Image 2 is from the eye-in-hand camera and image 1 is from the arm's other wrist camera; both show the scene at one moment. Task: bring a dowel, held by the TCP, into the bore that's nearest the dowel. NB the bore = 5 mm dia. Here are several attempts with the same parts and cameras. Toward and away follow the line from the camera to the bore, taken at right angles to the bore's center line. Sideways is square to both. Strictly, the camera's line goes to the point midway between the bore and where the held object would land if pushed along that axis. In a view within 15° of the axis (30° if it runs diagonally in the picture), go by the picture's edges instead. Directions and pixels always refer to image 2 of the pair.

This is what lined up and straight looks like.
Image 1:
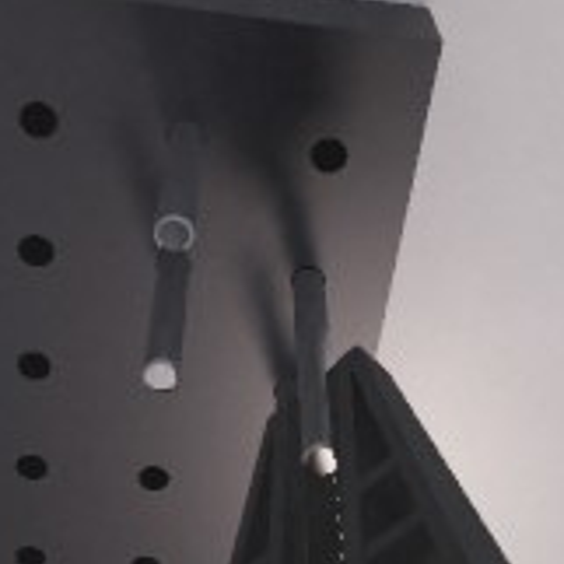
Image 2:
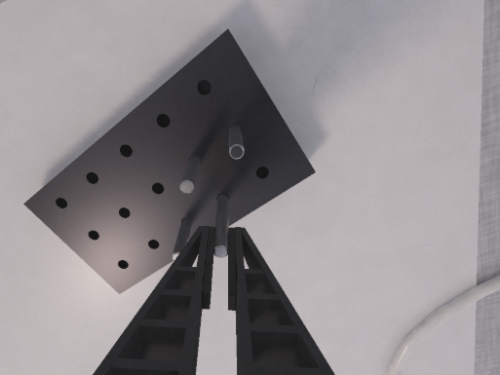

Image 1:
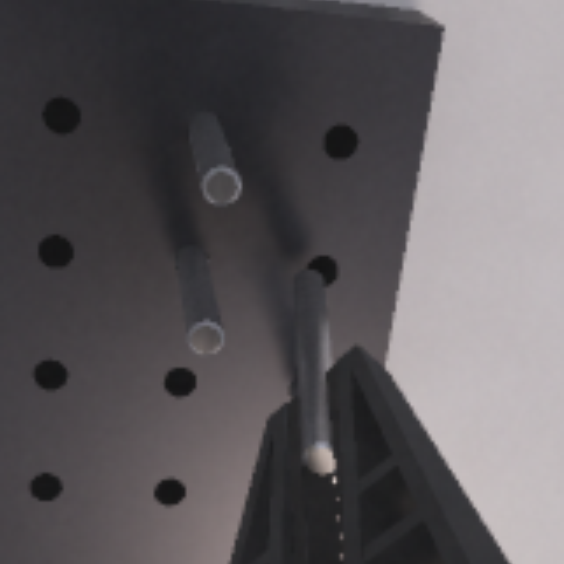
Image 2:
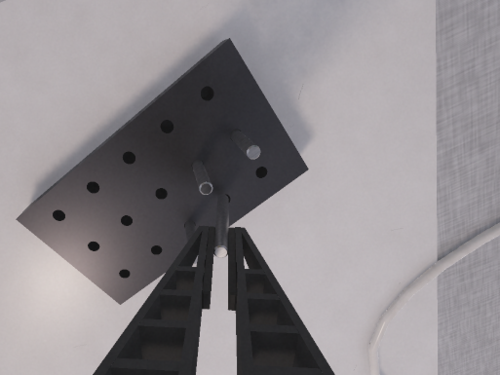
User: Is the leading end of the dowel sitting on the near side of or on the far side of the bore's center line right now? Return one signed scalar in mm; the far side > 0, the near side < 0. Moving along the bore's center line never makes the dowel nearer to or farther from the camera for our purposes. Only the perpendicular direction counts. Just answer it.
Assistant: -2.8
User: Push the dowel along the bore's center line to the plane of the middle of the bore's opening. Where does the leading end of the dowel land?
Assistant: [221, 194]
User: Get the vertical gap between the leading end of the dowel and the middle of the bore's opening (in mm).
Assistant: 4.9 mm

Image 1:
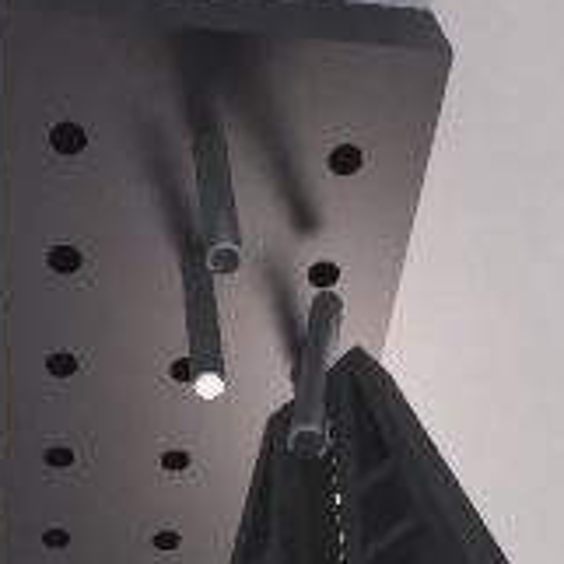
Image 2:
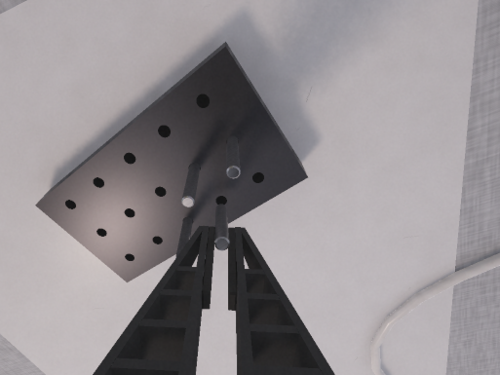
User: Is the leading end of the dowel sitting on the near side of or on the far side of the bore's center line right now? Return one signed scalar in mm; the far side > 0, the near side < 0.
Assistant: -1.1
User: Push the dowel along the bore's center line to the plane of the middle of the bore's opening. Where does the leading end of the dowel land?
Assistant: [221, 198]
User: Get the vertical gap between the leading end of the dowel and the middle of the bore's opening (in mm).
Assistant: 8.8 mm
